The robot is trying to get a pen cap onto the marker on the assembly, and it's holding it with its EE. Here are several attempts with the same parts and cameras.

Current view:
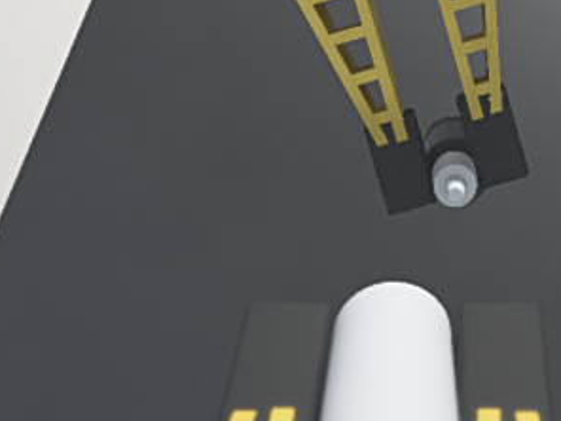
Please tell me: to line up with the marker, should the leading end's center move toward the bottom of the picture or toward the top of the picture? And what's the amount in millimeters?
Up, 4.7 mm
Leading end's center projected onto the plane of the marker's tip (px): (410, 221)

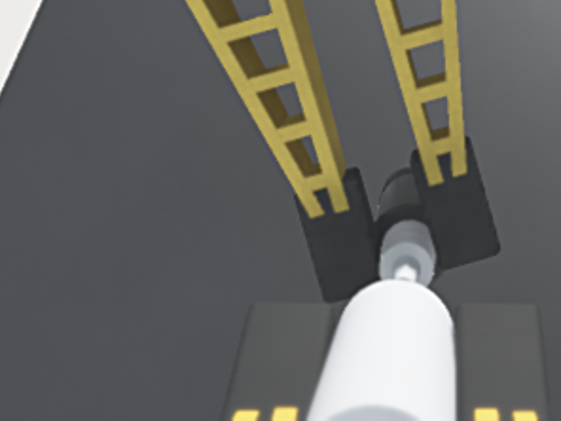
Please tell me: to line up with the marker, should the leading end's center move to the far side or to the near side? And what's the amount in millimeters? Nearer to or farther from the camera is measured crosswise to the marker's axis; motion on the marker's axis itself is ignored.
0.0 mm
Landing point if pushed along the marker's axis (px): (403, 286)

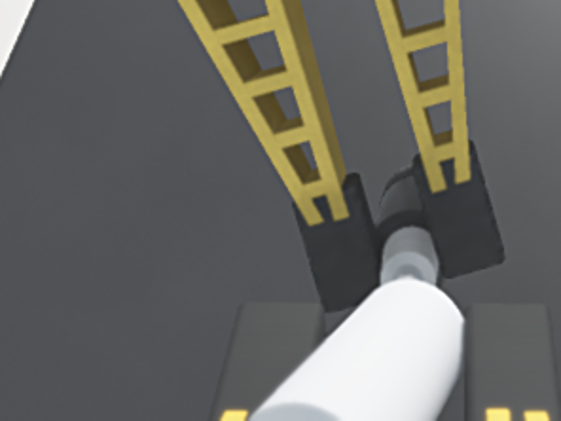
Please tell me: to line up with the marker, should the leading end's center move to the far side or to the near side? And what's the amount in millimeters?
Far side, 0.6 mm
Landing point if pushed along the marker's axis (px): (416, 294)
